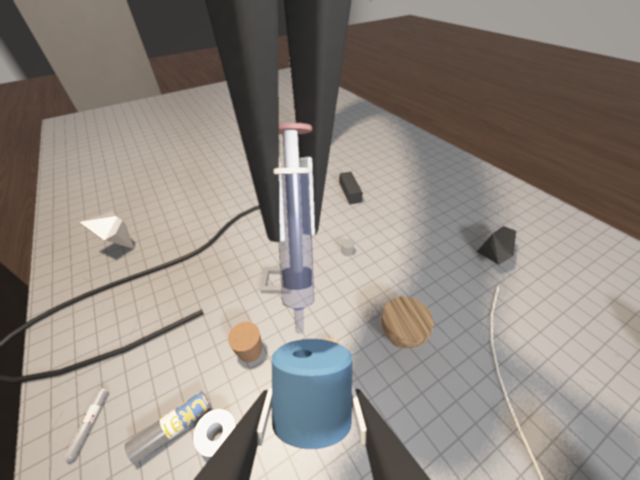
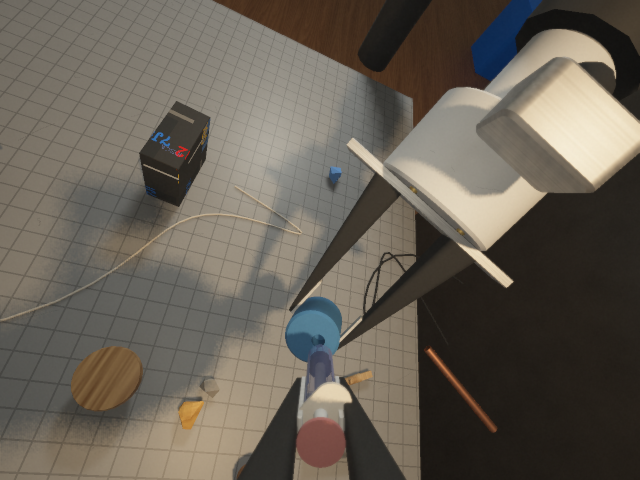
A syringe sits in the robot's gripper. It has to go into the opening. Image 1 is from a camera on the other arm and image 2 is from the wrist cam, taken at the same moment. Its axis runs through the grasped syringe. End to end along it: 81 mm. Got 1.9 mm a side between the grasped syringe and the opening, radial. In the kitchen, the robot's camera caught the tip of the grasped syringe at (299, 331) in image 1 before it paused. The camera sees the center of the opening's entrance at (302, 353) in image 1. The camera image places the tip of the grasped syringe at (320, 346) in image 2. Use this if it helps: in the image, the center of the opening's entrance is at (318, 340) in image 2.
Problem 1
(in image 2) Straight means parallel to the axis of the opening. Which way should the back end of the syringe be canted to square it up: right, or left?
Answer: It should be canted left.
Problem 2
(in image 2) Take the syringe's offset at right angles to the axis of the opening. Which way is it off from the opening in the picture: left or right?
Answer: Right
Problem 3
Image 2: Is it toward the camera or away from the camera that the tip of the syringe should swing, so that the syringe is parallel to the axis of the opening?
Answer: toward
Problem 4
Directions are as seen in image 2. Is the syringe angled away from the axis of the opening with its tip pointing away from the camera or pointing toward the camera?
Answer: away
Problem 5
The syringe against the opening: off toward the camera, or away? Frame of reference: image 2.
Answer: toward the camera
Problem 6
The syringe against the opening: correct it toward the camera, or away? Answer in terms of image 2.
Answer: away
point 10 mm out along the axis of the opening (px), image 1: (302, 330)
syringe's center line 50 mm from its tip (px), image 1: (293, 211)
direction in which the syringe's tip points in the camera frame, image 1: [0.03, 0.98, 0.19]
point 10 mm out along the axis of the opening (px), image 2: (316, 348)
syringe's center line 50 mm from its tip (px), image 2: (320, 392)
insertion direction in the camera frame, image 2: [0.12, -0.11, 0.99]
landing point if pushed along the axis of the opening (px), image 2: (322, 339)
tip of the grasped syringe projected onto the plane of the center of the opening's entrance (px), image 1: (299, 356)
